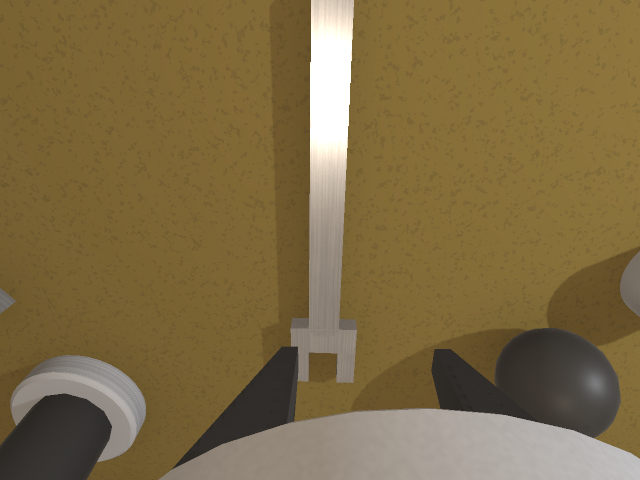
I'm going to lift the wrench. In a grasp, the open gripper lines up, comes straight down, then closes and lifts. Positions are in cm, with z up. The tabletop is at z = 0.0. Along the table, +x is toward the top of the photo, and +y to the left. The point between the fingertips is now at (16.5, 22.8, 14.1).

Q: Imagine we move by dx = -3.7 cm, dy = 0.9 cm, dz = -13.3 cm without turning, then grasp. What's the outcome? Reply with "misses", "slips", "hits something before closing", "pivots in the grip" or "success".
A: success

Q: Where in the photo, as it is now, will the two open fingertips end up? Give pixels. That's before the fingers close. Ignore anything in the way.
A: (299, 254) and (358, 255)

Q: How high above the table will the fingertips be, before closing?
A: 0.8 cm

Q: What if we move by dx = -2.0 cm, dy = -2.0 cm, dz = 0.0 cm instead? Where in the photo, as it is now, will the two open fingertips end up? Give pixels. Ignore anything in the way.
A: (371, 414) and (496, 417)
